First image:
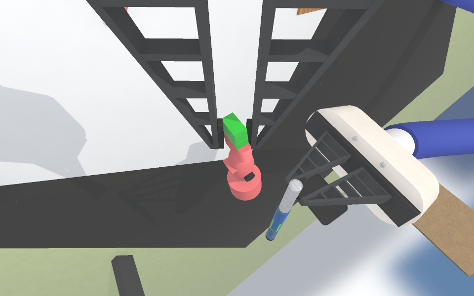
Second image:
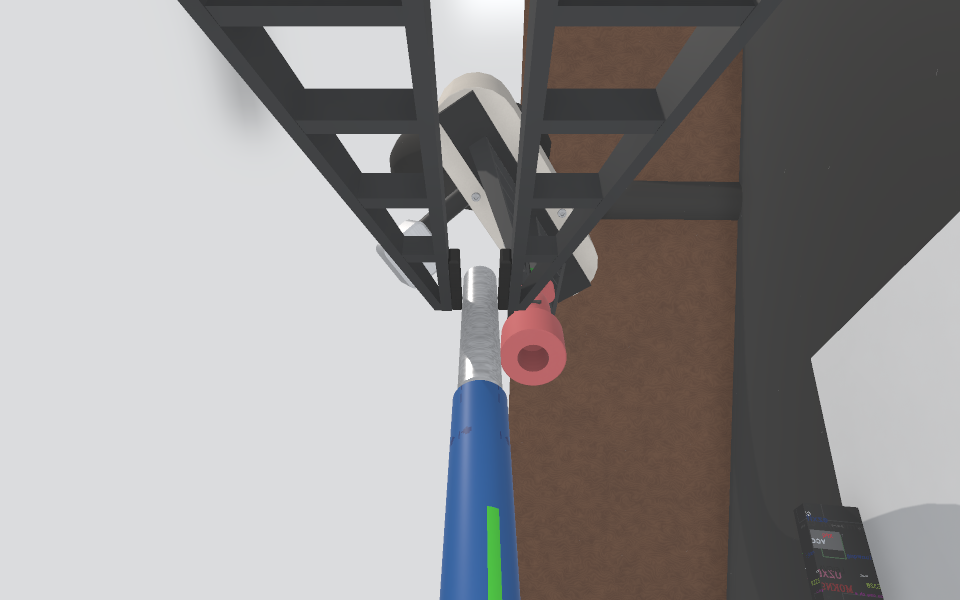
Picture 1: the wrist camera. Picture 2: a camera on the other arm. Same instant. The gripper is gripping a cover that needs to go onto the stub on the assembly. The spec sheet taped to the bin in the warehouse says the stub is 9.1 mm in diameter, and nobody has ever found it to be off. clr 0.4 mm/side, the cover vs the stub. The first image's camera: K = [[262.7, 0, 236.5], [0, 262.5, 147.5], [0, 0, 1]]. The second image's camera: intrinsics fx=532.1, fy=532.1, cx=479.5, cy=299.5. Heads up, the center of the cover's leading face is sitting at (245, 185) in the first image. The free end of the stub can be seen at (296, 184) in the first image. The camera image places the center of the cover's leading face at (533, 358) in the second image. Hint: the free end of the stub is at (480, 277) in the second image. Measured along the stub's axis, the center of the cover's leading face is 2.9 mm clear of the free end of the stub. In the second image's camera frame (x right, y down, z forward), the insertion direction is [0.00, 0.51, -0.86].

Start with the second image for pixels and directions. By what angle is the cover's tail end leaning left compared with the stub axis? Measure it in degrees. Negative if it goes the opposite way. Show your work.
Leading end at (533, 358)
30 mm back along its center line: (531, 315)
If it were straight, that would be at (526, 308)
The difference has a component of 4.6 px right
At about 2.77 px/mm, that's 4.6 / 2.77 = 1.7 mm
Its tail end leans asin(1.7 / 30) = 3° that way, so its leading end points left
Answer: -3
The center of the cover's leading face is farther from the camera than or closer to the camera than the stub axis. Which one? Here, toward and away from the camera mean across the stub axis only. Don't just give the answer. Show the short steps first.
The second image: leading end at (533, 358), stub at (480, 277)
The first image: leading end at (245, 185), stub at (296, 184)
Let g be the gap along the axis, d the offset away from the second image's camera, and s the offset to the right in the second image
s ≈ 13.6 mm
In the second image it looks -25.1 mm out along the axis: 0.47 g - 0.88 d + 0.09 s = -25.1
In the first image it looks -28.4 mm across the axis (right is positive): -0.54 d - 0.84 s = -28.4
Solving: g = 2.9 mm, d = 31.4 mm
Answer: farther
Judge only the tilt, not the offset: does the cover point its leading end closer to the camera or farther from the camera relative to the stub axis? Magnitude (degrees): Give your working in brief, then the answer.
Leading end at (533, 358)
30 mm back along its center line: (531, 315)
If it were straight, that would be at (526, 308)
The difference has a component of 7.1 px farther from the camera
At about 2.34 px/mm, that's 7.1 / 2.34 = 3.0 mm
Its tail end leans asin(3.0 / 30) = 6° that way, so its leading end points closer to the camera
Answer: 6° closer
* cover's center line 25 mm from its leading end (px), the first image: (242, 168)
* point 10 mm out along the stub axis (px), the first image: (299, 178)
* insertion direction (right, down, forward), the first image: [-0.01, 0.52, 0.86]
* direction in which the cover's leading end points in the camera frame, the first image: [0.11, 0.52, 0.85]
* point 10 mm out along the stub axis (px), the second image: (480, 261)
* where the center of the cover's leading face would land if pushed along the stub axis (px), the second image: (533, 364)
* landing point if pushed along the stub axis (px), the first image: (245, 187)
